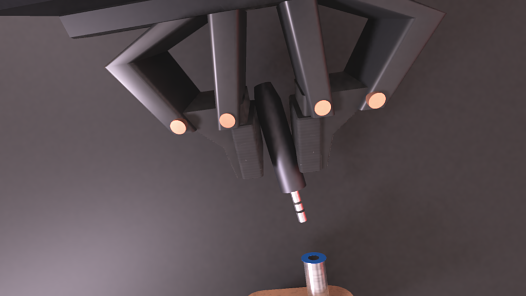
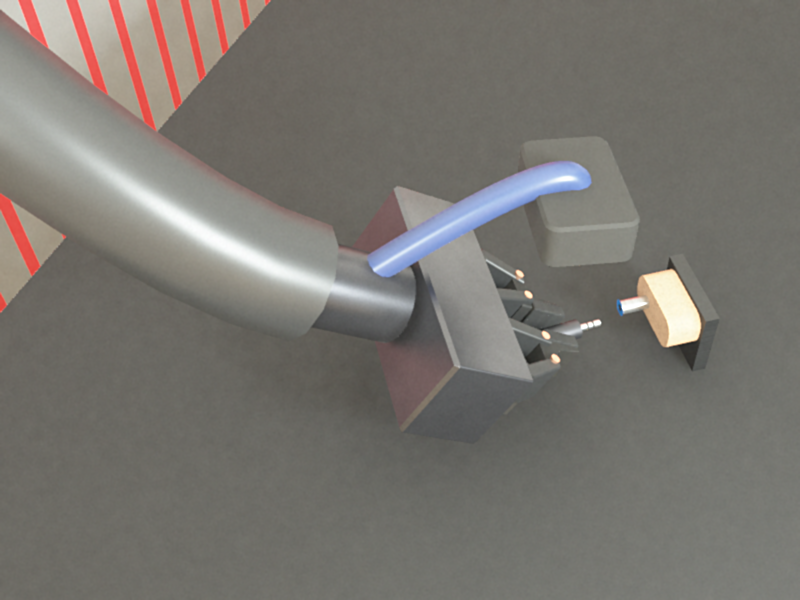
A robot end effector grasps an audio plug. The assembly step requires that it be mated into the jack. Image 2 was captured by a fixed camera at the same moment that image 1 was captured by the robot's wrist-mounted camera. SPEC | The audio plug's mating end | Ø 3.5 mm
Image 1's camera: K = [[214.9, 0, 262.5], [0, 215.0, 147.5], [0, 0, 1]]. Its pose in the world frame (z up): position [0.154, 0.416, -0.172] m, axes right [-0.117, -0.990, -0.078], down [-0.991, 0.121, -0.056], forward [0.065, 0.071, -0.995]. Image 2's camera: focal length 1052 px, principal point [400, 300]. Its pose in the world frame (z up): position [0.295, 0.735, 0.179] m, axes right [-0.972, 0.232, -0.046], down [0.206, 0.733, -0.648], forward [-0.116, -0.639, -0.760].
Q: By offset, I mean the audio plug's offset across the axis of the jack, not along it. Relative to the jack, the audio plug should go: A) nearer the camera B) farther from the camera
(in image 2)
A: A
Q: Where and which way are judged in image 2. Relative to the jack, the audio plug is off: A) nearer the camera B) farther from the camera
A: B
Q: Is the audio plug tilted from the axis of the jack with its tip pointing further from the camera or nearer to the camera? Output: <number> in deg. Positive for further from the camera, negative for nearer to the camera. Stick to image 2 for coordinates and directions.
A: +12
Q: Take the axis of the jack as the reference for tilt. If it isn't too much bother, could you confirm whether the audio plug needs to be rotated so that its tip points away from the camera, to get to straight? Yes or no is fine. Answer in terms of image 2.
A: No
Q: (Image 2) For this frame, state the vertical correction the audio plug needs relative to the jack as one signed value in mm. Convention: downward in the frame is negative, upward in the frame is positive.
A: +5.3 mm
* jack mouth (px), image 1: [313, 257]
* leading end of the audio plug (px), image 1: [303, 221]
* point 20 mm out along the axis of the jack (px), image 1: [306, 202]
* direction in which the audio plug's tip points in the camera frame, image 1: [0.29, 0.95, 0.06]
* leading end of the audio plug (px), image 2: [599, 322]
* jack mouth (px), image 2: [620, 307]
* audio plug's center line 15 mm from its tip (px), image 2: [575, 329]
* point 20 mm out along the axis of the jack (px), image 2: [584, 315]
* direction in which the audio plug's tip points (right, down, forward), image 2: [0.92, -0.24, 0.32]
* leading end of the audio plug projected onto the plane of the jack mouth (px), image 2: [619, 318]
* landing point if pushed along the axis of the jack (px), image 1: [307, 250]
